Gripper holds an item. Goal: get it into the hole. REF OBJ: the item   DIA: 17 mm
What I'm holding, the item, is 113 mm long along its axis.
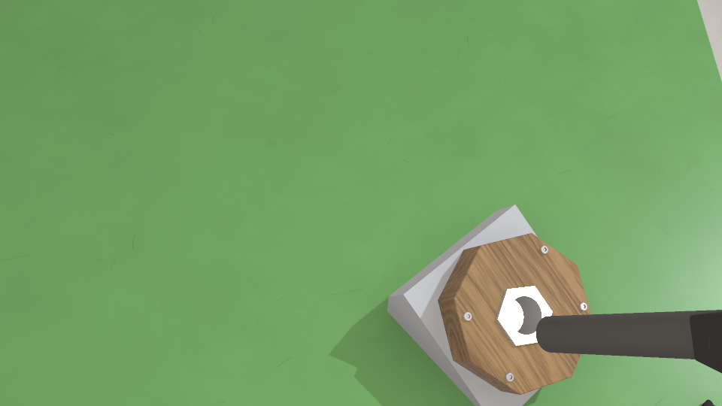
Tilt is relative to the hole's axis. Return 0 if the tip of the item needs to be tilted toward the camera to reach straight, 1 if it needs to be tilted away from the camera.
1

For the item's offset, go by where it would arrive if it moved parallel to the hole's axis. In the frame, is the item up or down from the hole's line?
It's down from the line in the frame.

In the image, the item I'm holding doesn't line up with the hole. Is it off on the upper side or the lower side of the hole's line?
lower

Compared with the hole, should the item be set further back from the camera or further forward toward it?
Further back
